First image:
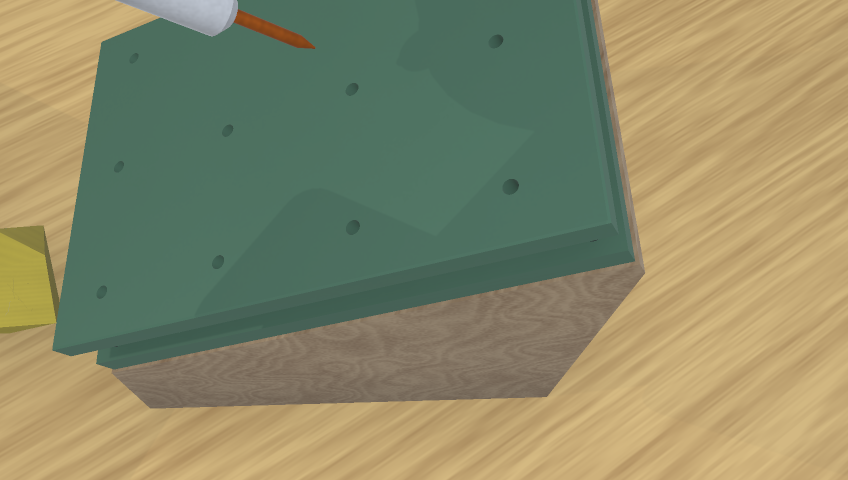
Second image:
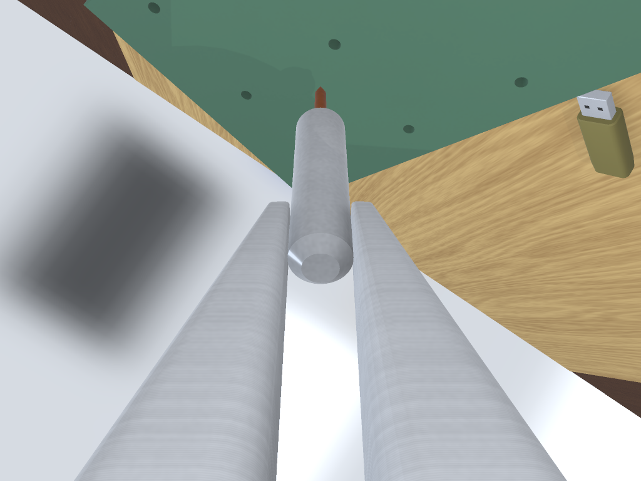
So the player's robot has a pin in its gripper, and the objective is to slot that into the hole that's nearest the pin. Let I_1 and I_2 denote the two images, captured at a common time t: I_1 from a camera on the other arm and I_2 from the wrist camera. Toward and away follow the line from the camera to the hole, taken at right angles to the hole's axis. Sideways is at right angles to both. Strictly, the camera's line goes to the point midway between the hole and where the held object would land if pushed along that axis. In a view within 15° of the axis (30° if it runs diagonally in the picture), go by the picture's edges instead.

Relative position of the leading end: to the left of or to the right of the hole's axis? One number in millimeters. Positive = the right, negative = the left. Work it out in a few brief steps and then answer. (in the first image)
Leading end at (314, 47), hole at (351, 89)
Gap along the axis ≈ 14.2 mm
Pushed straight in, it lands at (353, 88)
Its miss has a component of 2.0 px to the right
Scale that way ≈ 5.07 px/mm
Offset = 2.0 / 5.07 = 0.4 mm
So: +0.4

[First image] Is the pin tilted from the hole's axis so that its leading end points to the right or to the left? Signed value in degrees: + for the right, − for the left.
+21
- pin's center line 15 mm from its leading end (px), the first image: (243, 18)
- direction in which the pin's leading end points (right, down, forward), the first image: [0.72, 0.17, 0.68]
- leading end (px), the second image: (320, 87)
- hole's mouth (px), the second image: (334, 44)
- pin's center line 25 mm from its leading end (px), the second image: (320, 143)
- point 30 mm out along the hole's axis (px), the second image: (305, 139)
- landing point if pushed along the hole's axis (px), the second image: (333, 45)
